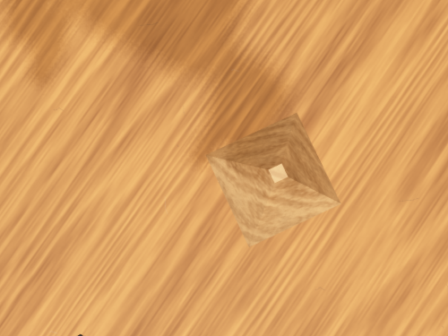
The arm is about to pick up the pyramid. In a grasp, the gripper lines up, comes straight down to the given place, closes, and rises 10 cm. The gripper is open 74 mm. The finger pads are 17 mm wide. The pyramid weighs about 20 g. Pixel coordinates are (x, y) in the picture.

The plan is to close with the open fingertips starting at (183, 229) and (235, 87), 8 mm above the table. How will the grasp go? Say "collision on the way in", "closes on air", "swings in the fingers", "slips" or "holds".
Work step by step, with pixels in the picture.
Way in: clear.
The fingers overlap it by 4 mm from their tips.
They meet a corner or a slope.
That's too steep for friction to hold.
Answer: slips
